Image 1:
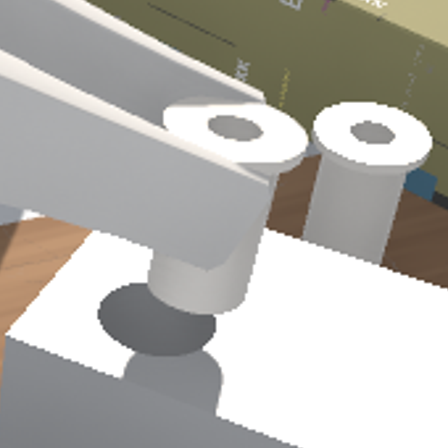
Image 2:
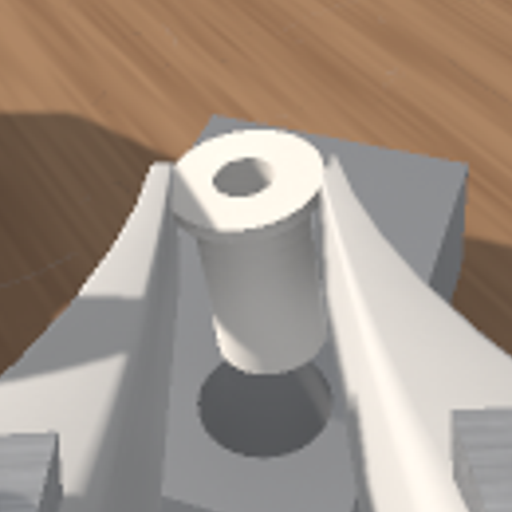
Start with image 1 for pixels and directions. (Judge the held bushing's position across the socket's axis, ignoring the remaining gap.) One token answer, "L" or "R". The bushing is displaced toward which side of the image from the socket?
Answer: R
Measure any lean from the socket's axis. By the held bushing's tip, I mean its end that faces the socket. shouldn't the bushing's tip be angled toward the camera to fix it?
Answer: no
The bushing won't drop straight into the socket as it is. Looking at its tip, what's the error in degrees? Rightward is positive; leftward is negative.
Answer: -2°
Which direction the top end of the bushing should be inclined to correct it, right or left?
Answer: It should be inclined to the left.
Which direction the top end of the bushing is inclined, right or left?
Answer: It is inclined to the right.
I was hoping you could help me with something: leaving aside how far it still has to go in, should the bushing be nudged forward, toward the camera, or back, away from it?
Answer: back
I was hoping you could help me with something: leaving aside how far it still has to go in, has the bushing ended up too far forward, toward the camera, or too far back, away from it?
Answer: forward
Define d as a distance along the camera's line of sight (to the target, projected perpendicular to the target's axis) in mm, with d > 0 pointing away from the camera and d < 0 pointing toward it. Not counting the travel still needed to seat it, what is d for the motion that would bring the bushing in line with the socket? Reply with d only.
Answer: 1.0
